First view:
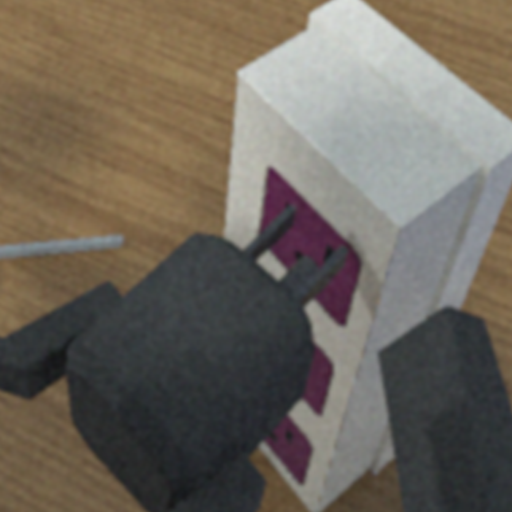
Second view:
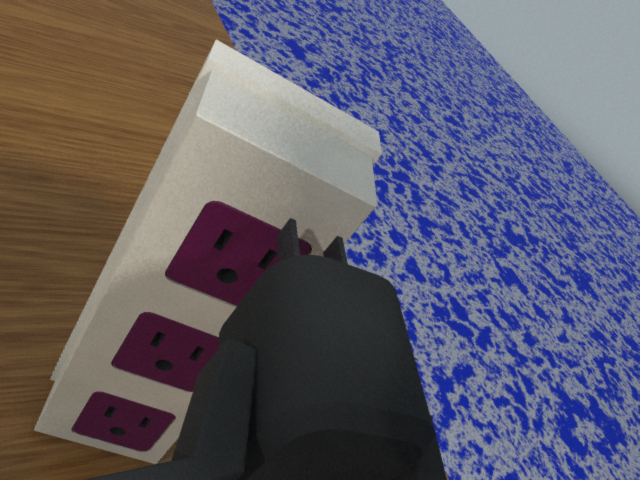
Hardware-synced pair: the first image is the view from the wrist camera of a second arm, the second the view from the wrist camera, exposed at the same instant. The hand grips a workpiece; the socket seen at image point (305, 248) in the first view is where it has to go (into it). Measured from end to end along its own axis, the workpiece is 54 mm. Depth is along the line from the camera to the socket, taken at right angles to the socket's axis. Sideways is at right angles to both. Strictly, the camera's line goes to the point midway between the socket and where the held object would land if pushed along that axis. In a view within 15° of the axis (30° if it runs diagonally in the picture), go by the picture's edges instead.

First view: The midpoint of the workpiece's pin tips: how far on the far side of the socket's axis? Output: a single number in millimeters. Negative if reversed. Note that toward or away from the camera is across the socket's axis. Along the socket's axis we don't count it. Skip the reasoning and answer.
-20.4
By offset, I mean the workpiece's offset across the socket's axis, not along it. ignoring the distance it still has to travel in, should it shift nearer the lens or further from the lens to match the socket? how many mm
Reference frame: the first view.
further from the lens, 20.4 mm
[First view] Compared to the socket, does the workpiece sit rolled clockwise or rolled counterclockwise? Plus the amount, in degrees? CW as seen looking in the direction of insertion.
0°
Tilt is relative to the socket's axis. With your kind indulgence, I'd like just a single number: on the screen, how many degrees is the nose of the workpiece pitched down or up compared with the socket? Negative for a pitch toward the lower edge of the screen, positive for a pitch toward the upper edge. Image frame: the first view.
+7°
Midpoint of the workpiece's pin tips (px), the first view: (314, 248)
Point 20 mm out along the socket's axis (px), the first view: (236, 299)
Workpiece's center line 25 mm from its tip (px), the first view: (230, 333)
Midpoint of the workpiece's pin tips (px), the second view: (298, 249)
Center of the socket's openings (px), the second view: (236, 262)
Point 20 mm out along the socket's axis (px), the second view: (226, 320)
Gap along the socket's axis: 7.8 mm
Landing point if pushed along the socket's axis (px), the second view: (299, 228)
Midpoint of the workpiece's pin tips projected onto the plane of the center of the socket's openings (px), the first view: (343, 227)
